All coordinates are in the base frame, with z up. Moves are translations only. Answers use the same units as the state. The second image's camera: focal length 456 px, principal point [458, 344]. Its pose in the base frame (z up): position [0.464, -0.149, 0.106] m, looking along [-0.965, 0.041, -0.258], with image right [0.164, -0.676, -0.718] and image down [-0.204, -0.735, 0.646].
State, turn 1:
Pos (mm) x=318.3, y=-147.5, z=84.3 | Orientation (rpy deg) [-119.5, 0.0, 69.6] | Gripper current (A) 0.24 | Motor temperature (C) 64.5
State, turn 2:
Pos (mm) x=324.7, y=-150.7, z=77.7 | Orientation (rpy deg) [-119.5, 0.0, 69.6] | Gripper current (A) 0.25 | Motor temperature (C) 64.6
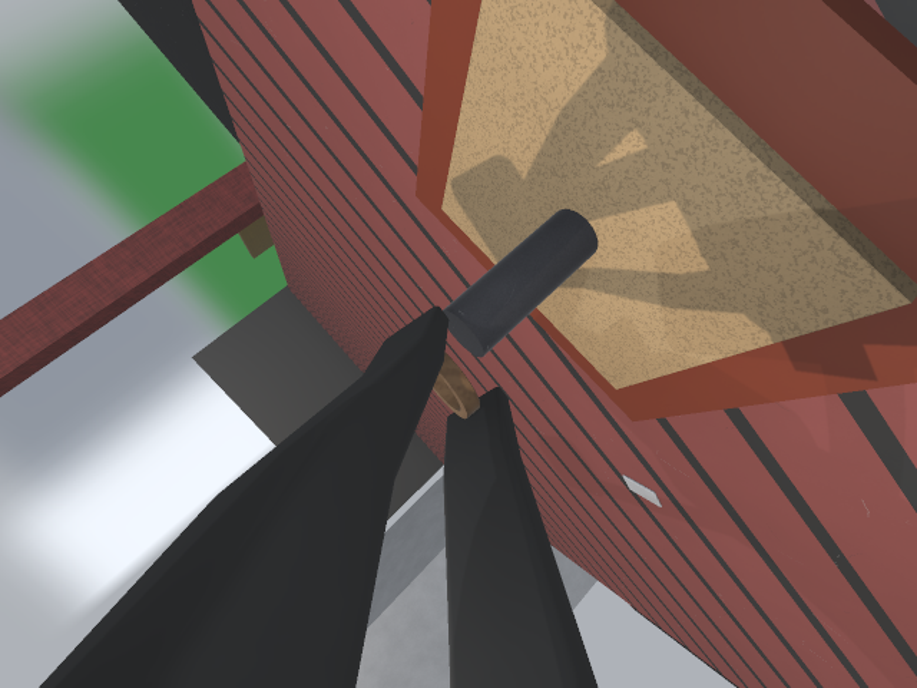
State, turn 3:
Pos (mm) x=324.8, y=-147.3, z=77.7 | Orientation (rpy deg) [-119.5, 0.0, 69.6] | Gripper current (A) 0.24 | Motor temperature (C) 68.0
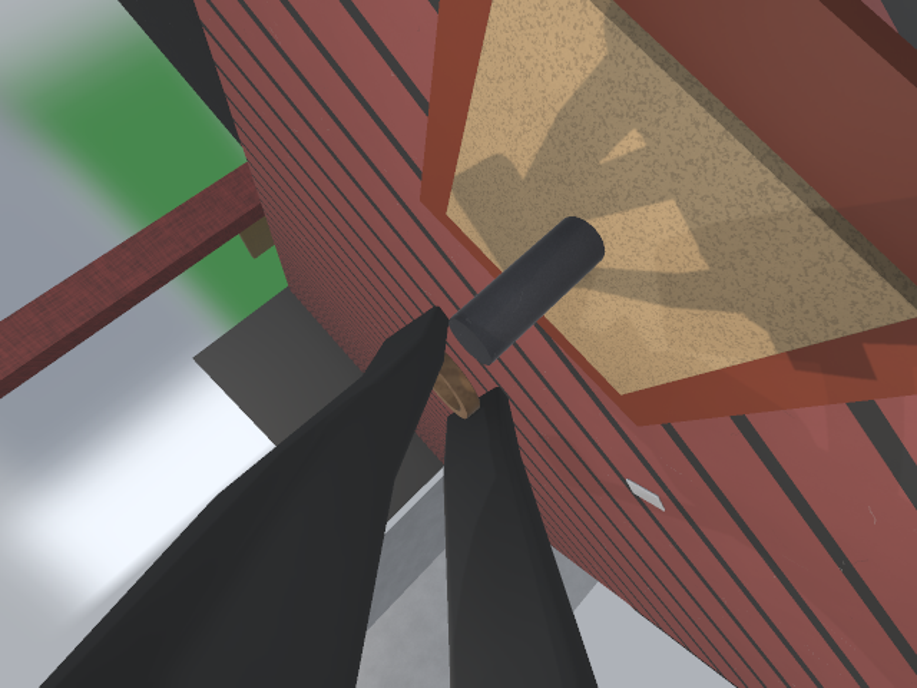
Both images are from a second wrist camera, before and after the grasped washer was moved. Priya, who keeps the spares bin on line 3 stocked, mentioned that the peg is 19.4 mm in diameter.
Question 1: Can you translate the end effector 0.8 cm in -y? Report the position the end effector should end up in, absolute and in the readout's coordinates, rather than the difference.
x=324.8, y=-155.3, z=77.7
